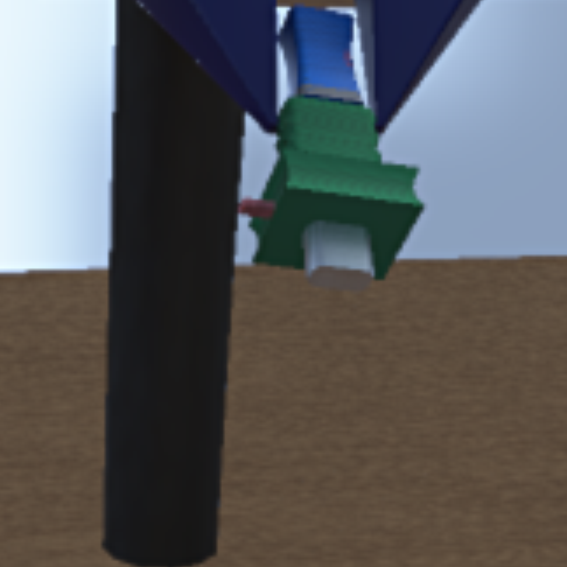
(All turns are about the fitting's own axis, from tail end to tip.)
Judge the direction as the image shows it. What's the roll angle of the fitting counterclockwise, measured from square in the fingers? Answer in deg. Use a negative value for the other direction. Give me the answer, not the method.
-10
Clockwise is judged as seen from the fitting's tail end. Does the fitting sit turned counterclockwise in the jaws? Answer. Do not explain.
yes
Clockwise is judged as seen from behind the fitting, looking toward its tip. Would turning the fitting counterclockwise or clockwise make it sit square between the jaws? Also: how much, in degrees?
clockwise, 10 degrees
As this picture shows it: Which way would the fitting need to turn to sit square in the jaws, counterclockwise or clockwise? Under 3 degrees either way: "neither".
counterclockwise
